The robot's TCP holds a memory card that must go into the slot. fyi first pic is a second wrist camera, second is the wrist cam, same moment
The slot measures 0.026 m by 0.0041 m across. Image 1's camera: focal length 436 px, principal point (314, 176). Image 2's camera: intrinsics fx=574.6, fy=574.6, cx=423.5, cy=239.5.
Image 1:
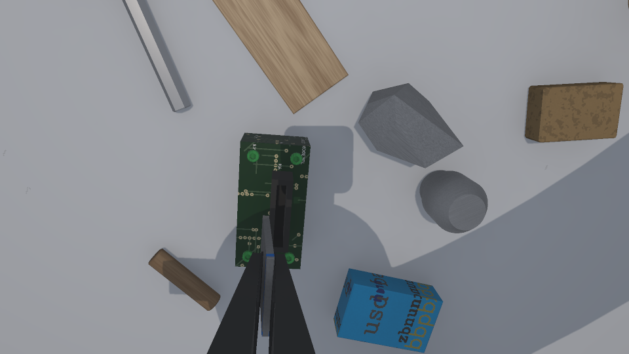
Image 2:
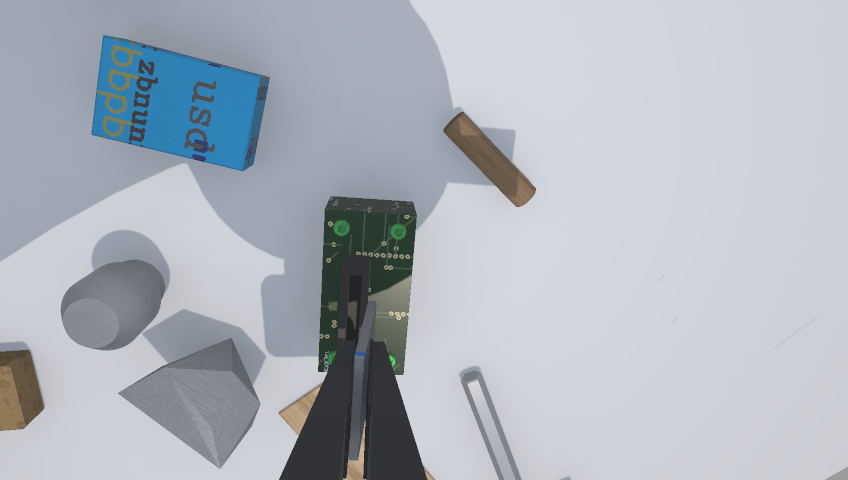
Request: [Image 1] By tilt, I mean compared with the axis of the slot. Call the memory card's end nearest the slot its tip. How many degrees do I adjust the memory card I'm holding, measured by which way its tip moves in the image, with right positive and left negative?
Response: 4°

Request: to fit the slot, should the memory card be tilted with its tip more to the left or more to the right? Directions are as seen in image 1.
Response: right

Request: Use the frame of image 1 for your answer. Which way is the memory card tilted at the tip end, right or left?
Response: Left

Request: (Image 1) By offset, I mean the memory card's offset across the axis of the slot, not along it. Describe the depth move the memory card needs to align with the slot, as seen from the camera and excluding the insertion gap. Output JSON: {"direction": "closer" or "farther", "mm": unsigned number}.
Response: {"direction": "closer", "mm": 2.6}

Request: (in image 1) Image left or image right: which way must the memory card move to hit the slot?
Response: Image right

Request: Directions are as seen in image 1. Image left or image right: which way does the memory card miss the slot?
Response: Image left
